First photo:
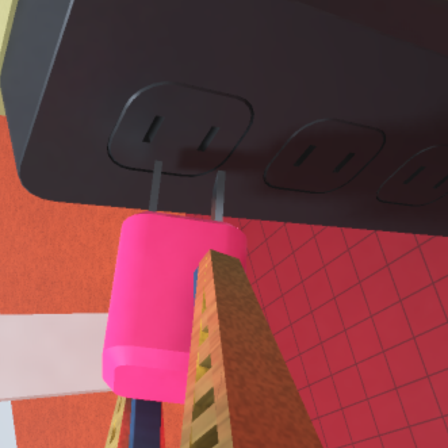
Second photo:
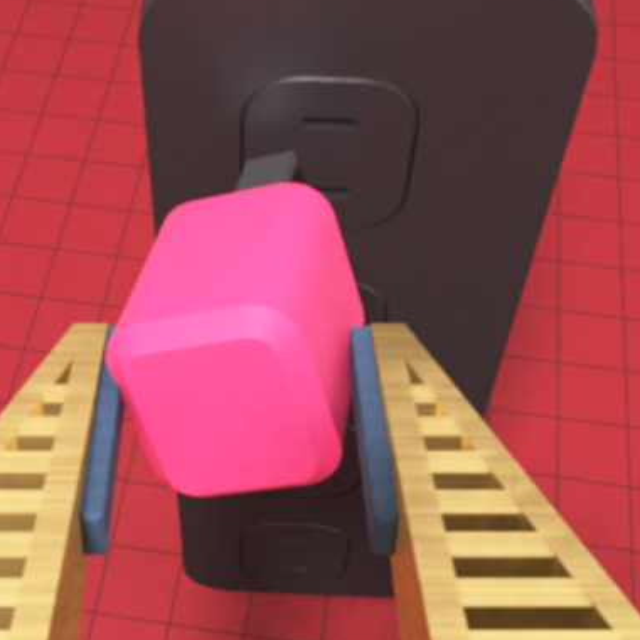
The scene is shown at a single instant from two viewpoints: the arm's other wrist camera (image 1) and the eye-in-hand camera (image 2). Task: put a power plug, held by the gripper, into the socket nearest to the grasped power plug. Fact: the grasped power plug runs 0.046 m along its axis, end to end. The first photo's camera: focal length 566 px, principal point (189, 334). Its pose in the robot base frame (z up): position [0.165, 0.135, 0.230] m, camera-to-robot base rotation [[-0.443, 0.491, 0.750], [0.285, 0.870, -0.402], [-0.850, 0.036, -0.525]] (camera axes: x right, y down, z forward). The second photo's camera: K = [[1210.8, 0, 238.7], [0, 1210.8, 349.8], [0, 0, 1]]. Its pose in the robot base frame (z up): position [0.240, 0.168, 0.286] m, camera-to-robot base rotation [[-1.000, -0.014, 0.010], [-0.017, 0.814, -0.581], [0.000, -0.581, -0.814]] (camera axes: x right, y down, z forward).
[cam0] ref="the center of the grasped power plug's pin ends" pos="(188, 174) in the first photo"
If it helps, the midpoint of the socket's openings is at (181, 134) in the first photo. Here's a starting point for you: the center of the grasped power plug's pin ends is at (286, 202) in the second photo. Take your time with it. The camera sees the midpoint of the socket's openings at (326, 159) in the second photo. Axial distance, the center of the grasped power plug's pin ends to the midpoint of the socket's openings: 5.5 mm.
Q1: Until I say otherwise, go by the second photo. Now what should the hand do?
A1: Swing the power plug's tail end 7 deg right and 19 deg away from the camera, pivoting on its tip. Roll it 20 deg clockwise, as seen from its tail end. Shift the power plug 5 mm right and 2 mm towards the camera. Then push it straight in.
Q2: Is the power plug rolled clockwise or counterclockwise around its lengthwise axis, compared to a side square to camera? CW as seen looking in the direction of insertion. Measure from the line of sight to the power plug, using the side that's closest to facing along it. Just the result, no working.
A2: counterclockwise
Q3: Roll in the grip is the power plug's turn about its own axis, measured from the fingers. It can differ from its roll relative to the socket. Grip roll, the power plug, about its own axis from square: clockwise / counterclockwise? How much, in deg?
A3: 18 deg counterclockwise
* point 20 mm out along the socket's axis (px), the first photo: (210, 215)
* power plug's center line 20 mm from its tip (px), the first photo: (180, 257)
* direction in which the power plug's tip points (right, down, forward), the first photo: [0.07, -0.90, 0.42]
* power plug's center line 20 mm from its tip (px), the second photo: (261, 283)
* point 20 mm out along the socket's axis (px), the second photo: (325, 277)
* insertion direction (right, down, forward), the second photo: [0.05, -0.81, 0.58]
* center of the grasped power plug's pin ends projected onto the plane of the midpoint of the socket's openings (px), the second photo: (287, 171)
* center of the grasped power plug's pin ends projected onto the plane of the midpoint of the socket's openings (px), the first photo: (181, 154)
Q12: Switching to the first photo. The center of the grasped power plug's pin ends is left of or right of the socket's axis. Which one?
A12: left
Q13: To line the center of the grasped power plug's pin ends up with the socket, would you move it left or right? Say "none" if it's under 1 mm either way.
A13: right
